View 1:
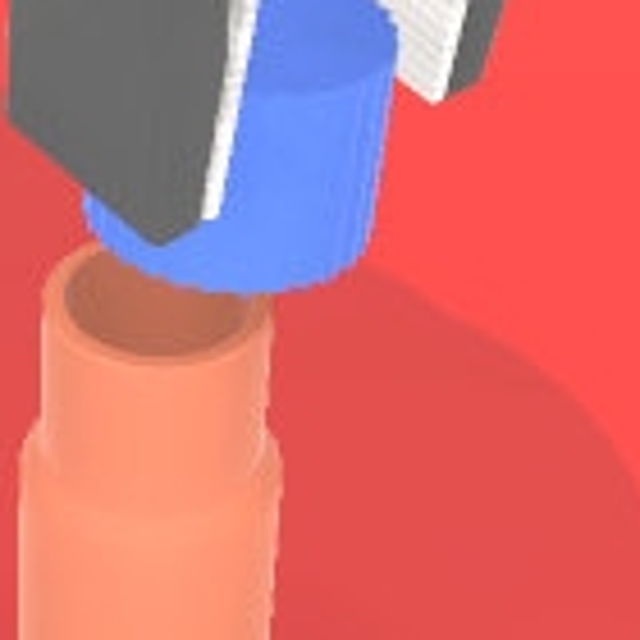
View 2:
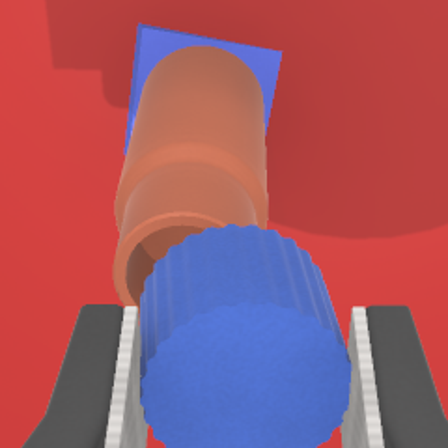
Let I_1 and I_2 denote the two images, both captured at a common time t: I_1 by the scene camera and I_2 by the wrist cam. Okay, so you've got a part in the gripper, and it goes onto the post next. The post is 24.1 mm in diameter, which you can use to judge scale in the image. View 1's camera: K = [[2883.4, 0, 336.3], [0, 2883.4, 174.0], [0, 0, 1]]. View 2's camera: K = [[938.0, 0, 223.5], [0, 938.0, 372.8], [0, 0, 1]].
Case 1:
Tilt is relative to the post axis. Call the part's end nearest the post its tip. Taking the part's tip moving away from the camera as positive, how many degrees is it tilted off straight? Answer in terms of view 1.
-5°
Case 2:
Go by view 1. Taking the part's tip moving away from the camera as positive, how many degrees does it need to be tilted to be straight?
5°
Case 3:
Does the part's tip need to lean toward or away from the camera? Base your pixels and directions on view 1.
It needs to lean away from the camera.
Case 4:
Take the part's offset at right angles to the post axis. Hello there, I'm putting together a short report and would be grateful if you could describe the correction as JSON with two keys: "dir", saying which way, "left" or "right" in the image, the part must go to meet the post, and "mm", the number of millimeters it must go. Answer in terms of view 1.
{"dir": "left", "mm": 6.7}
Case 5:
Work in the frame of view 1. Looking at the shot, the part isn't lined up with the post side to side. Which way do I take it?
Left
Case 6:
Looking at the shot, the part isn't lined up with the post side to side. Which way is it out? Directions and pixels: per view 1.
Right
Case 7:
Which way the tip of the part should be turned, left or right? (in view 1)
It should be turned to the right.
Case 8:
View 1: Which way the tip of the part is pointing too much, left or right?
It points too much to the left.
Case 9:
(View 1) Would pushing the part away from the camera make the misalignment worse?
Yes
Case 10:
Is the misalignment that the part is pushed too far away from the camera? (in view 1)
Yes
